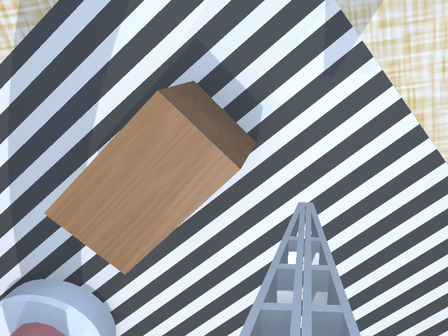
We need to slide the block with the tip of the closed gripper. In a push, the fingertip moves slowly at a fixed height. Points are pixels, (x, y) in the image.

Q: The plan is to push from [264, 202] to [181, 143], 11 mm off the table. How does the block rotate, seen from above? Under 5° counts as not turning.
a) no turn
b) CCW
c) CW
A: b
